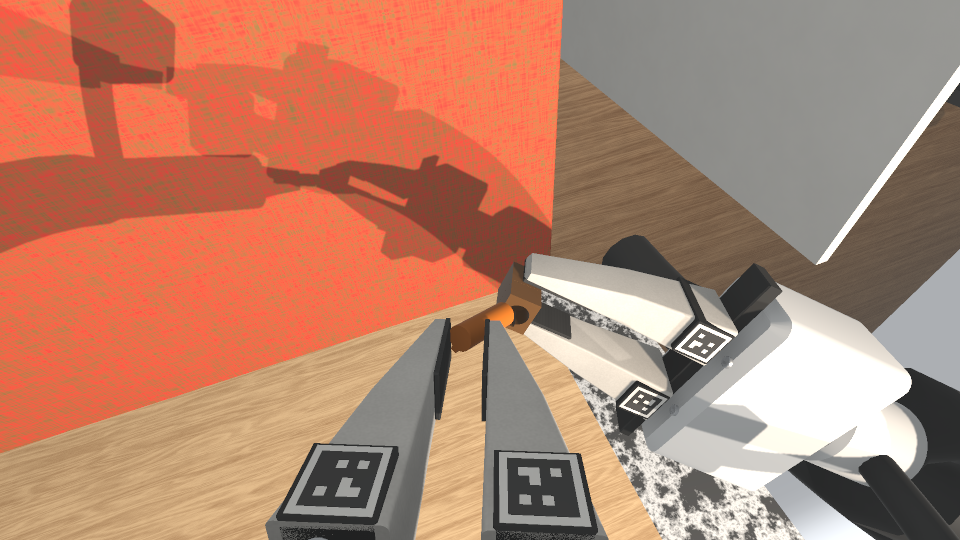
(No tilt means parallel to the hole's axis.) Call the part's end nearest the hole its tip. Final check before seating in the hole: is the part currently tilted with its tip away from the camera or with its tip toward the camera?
It is tilted with its tip 15° away from the camera.

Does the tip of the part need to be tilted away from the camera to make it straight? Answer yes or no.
no

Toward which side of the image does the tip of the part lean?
Right

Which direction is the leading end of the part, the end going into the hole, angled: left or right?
right

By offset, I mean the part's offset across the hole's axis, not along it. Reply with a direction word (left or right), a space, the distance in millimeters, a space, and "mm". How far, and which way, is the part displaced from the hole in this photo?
left 5.3 mm

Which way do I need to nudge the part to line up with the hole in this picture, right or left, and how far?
Right, 5.3 mm

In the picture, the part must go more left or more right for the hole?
More right

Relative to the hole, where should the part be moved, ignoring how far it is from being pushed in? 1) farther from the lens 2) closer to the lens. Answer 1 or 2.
1
